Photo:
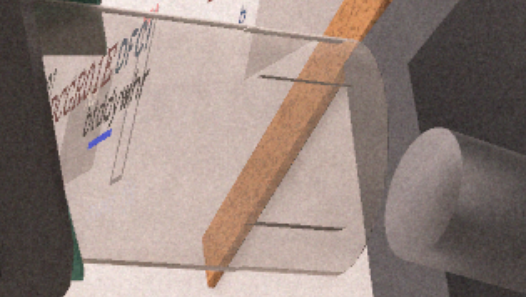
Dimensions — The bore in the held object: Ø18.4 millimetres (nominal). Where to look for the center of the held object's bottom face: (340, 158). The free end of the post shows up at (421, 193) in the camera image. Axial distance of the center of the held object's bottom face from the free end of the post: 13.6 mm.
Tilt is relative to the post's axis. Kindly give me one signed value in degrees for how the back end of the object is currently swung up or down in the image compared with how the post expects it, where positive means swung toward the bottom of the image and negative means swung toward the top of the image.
+11°
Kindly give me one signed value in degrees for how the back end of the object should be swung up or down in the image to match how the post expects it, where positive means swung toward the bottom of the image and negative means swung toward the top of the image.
-11°
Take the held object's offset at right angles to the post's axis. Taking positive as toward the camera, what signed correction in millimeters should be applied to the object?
-1.9 mm
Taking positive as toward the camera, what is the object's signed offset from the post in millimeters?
+1.9 mm
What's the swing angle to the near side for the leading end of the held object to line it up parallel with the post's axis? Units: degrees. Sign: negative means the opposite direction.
-3
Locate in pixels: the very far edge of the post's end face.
(390, 183)
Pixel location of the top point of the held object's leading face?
(354, 40)
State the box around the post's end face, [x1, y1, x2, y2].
[385, 127, 461, 259]
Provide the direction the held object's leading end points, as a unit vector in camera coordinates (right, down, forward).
[0.95, 0.08, 0.30]
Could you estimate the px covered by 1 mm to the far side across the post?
3.8
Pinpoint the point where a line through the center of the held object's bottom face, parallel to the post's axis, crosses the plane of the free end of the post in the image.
(431, 186)
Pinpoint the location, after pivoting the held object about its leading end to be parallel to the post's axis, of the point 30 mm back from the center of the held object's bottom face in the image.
(115, 88)
